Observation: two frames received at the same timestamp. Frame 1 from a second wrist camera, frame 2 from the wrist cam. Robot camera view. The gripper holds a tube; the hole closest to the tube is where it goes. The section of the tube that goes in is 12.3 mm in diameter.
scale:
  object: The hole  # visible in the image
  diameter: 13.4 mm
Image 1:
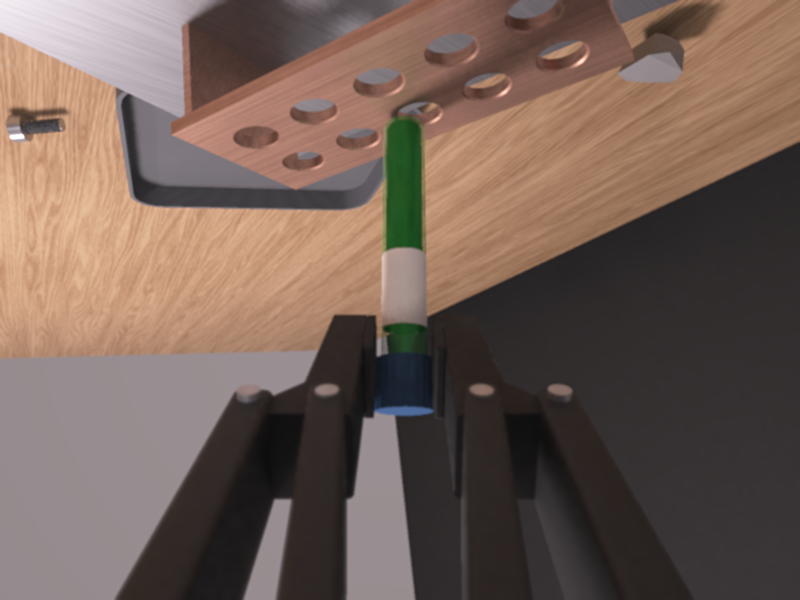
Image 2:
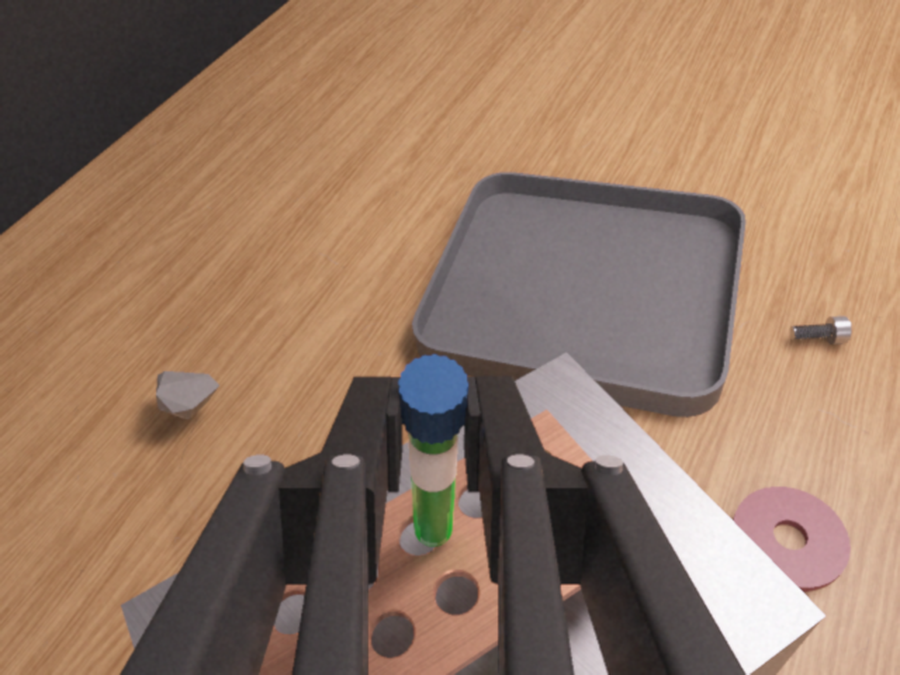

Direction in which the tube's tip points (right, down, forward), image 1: [0.00, -0.95, 0.32]
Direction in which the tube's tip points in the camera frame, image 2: [0.00, 0.57, 0.82]
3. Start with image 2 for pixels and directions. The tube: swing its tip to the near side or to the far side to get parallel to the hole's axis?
Near side
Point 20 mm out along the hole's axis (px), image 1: (427, 175)
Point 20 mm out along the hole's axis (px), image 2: (410, 505)
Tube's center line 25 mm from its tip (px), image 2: (433, 496)
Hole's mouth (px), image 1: (419, 115)
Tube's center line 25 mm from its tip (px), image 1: (404, 200)
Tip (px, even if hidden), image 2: (433, 529)
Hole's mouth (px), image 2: (418, 534)
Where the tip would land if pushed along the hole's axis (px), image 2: (434, 533)
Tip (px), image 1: (404, 126)
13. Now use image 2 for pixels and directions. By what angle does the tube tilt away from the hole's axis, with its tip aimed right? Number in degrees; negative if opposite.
-5
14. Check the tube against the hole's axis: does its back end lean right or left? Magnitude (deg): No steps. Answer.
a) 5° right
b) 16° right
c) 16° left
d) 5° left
a
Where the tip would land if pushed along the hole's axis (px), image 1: (403, 116)
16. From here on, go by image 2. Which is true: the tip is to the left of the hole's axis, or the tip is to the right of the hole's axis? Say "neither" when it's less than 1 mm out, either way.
Right
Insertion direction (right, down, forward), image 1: [-0.11, -0.96, 0.24]
